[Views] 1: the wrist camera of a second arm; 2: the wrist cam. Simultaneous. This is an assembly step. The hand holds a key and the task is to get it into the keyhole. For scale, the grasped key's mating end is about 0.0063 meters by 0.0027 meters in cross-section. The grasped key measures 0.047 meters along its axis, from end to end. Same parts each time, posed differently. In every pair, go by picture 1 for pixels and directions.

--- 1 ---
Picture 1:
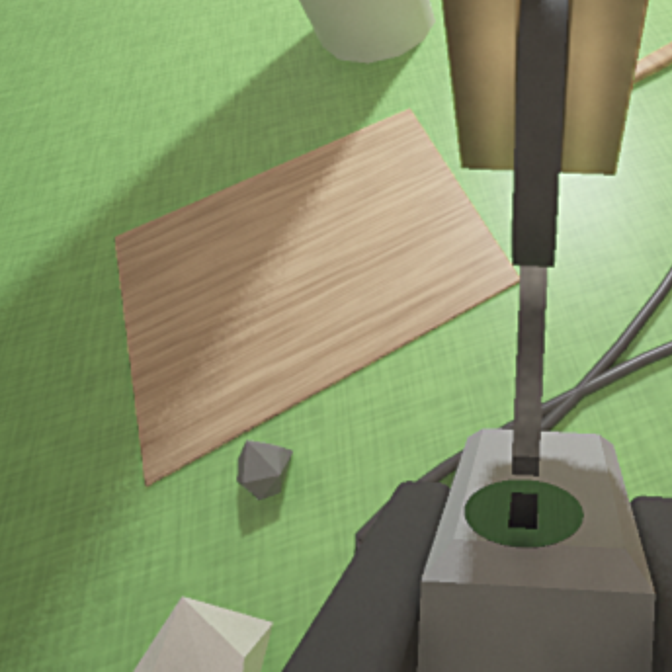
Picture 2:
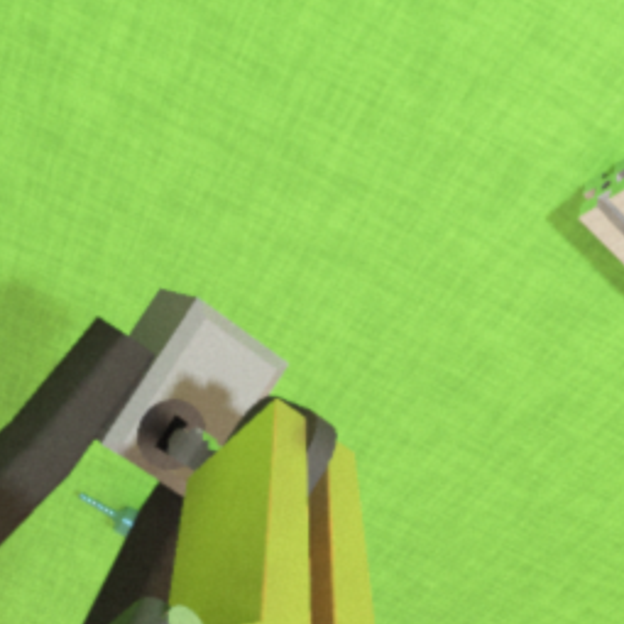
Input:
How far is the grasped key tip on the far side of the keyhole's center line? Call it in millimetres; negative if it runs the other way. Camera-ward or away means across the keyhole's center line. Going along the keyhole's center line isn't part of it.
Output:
0.0
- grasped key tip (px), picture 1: (525, 471)

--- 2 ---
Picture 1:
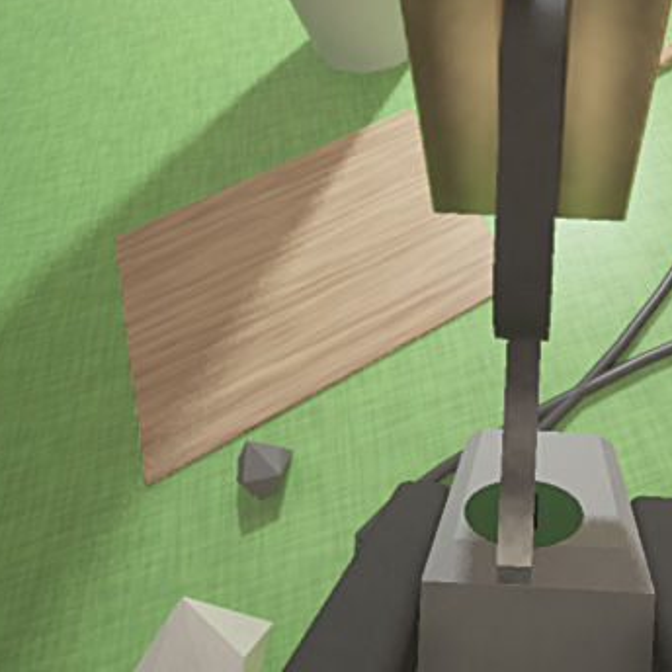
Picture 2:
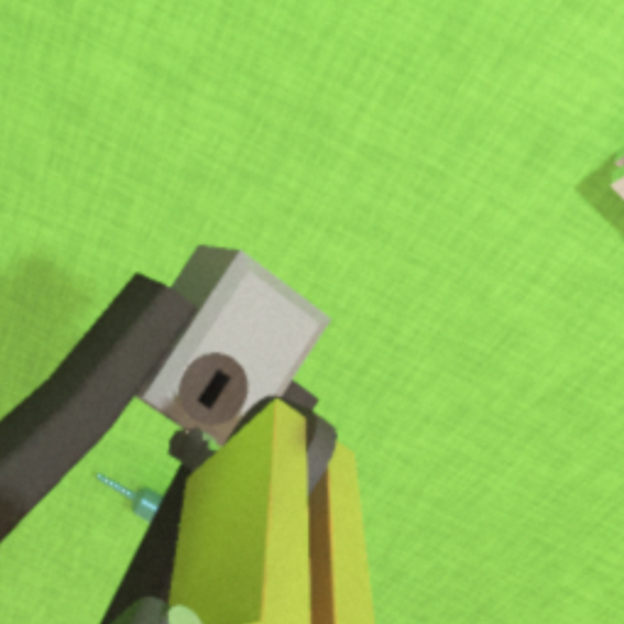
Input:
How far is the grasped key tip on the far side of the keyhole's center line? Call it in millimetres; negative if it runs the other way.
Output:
-10.2
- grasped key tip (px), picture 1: (514, 576)

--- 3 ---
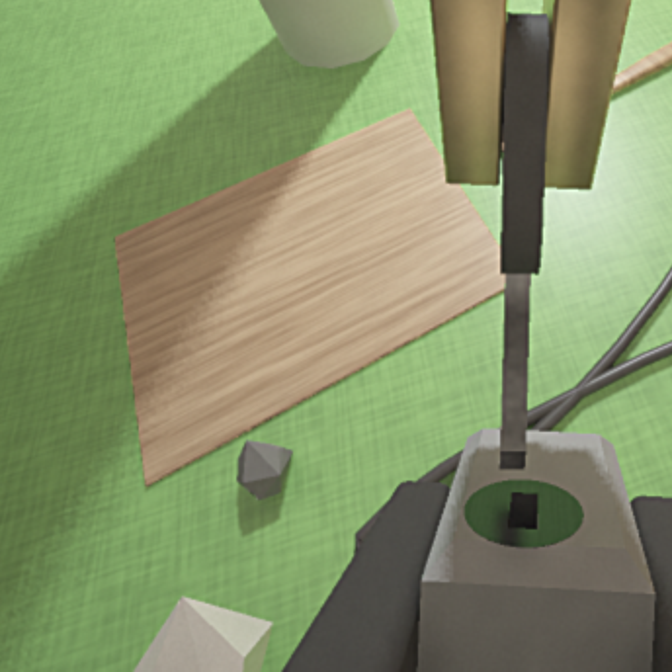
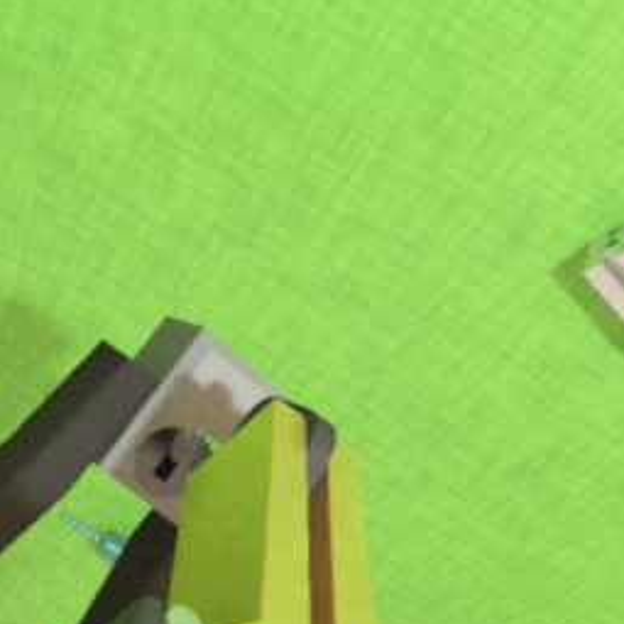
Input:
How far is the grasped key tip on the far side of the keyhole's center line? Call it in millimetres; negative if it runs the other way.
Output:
+3.8
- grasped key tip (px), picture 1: (512, 465)

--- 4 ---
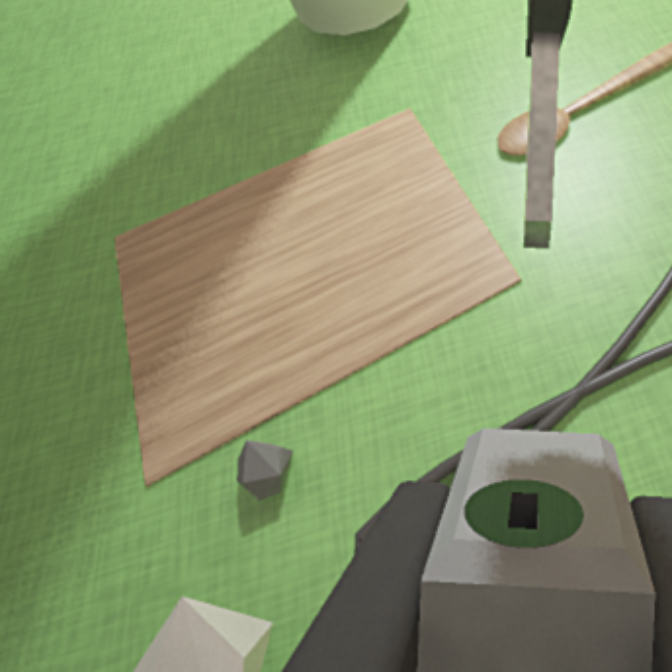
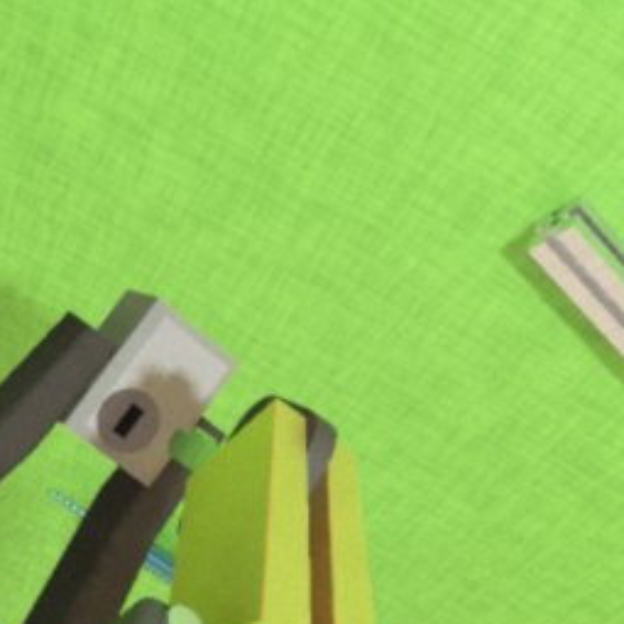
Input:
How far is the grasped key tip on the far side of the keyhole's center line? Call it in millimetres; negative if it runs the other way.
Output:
+1.9
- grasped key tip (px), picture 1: (535, 247)
